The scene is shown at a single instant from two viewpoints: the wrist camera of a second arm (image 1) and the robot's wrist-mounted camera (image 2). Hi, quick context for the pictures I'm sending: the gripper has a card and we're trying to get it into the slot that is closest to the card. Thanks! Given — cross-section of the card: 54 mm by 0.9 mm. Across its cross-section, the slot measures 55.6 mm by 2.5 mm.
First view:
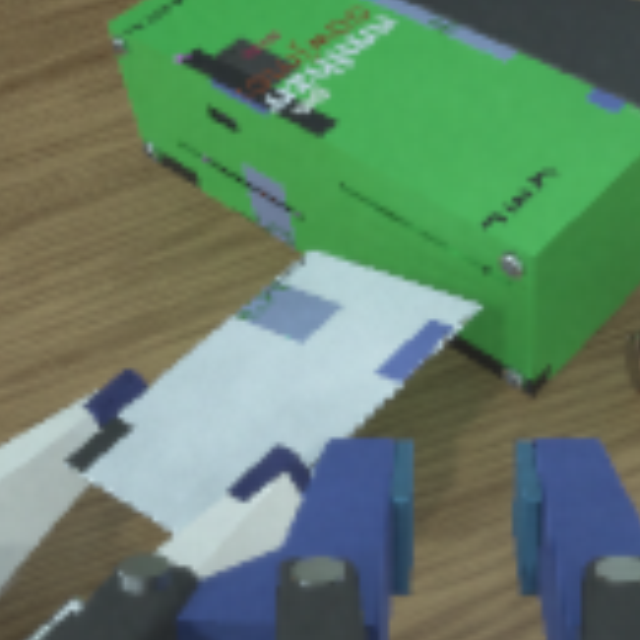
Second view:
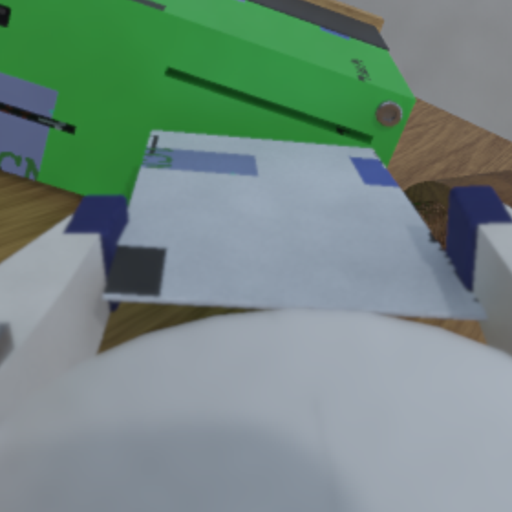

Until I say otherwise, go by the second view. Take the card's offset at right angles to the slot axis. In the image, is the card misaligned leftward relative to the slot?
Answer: Yes

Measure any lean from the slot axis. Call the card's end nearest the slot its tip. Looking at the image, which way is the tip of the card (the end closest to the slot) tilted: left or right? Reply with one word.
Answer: left

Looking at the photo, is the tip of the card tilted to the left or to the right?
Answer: To the left.

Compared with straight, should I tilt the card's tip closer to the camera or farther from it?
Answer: Closer to the camera.

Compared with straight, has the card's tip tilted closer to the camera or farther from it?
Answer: Farther from the camera.

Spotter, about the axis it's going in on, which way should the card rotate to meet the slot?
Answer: Clockwise

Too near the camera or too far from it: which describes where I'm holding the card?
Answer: Too far from it.

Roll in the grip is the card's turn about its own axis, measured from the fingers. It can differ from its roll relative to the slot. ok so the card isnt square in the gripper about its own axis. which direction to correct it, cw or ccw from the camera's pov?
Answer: ccw

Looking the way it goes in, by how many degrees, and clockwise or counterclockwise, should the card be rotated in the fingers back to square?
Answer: It should be rotated 8° counterclockwise back to square.
